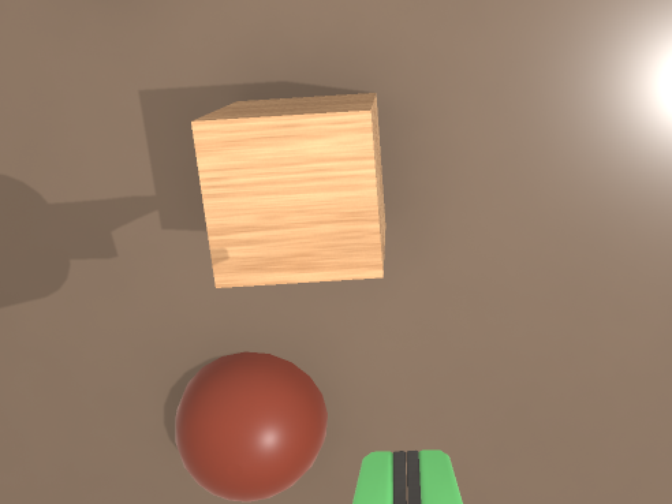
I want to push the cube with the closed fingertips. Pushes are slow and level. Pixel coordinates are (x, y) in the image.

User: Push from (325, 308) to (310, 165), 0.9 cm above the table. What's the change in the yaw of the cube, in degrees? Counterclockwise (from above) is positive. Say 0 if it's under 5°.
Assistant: 0
